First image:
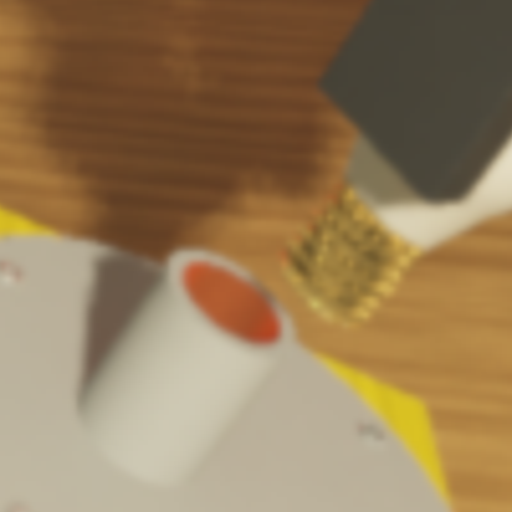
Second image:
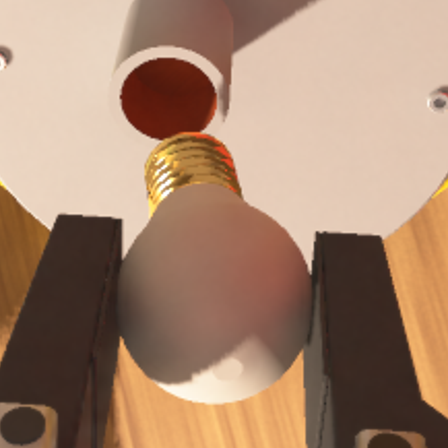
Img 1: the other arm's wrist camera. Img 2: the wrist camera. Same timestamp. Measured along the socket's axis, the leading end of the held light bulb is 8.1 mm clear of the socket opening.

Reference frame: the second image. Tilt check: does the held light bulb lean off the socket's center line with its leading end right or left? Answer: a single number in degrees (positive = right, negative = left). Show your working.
Leading end at [189, 167]
30 mm back along its center line: [214, 299]
If it were straight, that would be at [174, 299]
The difference has a component of 39.2 px right
At about 7.76 px/mm, that's 39.2 / 7.76 = 5.1 mm
Its rear end leans asin(5.1 / 30) = 10° that way, so its leading end points left
Answer: -10
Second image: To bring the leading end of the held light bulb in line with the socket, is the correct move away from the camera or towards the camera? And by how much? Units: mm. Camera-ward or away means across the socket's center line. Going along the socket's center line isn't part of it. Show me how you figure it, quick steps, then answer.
The second image: leading end at [189, 167], socket at [168, 100]
The first image: leading end at [318, 292], socket at [232, 303]
Let g be the gap along the axis, d the offset away from the second image's camera, and s the offset to the right in the second image
s ≈ 4.5 mm
In the second image it looks 9.7 mm out along the axis: 0.52 g + 0.86 d - 0.02 s = 9.7
In the first image it looks 7.6 mm out along the axis: 0.89 g - 0.21 d + 0.41 s = 7.6
Solving: g = 8.0 mm, d = 6.5 mm
Answer: Towards, 6.5 mm
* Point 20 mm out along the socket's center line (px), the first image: [317, 183]
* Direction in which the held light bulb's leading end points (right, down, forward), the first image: [-0.63, 0.64, 0.44]
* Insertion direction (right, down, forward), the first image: [-0.55, 0.60, 0.58]
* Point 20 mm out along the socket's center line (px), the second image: [157, 173]
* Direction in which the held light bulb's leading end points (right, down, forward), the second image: [-0.12, -0.44, 0.89]
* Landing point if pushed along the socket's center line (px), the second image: [192, 139]
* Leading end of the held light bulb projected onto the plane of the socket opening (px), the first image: [283, 338]
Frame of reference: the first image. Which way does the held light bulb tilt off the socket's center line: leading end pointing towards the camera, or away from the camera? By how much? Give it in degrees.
Towards, 9°
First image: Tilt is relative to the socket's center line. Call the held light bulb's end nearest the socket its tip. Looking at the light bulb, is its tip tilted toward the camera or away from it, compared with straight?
toward
